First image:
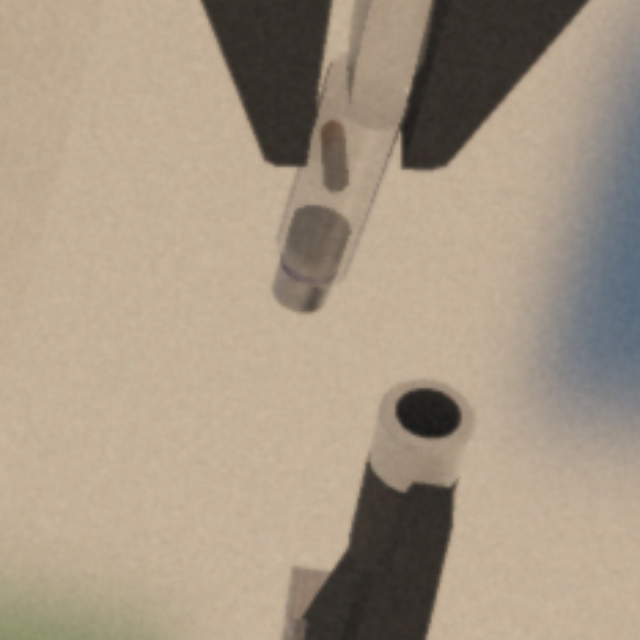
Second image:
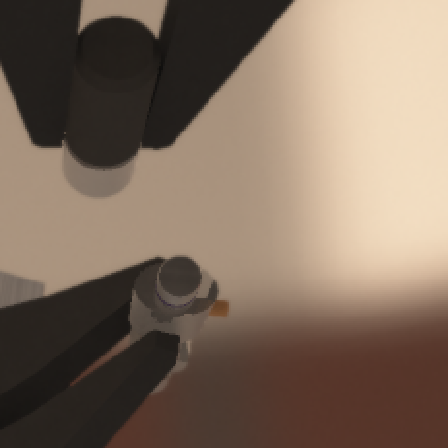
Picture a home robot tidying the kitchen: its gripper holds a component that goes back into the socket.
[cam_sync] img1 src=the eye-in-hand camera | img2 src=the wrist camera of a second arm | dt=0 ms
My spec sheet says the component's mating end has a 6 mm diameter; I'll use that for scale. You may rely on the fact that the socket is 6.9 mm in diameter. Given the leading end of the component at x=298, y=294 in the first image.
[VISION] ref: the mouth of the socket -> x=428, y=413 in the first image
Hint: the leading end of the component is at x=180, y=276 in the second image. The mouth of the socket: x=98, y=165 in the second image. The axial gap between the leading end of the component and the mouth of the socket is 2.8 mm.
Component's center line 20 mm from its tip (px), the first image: x=354, y=129
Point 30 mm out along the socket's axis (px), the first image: x=496, y=172
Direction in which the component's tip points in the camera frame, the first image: [-0.21, 0.57, 0.79]
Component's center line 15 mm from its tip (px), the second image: x=171, y=305
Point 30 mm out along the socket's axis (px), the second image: x=81, y=264
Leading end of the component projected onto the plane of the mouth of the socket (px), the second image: x=183, y=266
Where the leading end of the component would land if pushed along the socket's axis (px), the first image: x=295, y=314
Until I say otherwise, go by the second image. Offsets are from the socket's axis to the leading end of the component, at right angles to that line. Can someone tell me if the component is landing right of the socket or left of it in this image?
It's landing right of it.
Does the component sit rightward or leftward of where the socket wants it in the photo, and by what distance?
Rightward, 14.8 mm
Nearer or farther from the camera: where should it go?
farther
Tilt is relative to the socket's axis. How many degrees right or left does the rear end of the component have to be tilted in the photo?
3° left.
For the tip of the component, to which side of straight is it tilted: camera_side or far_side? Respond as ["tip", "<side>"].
["tip", "camera_side"]
